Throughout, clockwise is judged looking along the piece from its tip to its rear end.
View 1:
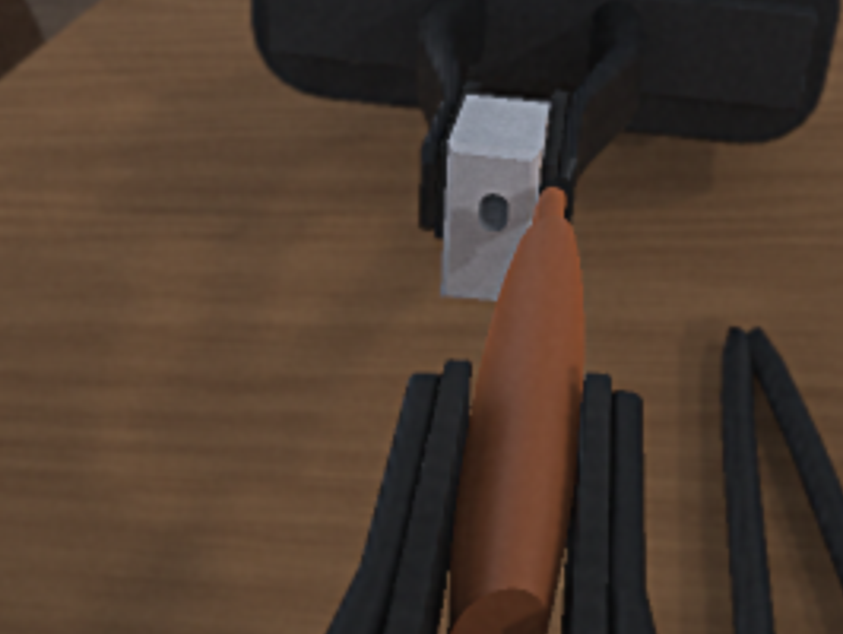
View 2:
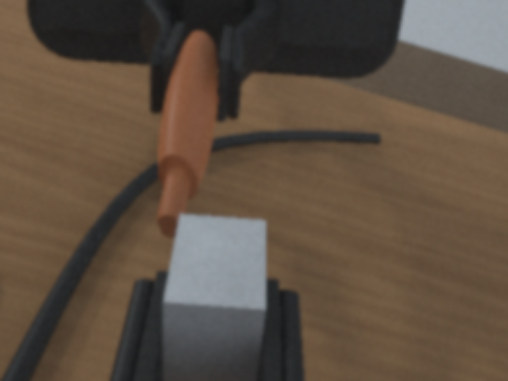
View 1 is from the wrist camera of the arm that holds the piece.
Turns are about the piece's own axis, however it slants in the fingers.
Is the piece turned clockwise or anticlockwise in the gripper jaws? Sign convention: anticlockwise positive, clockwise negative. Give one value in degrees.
17
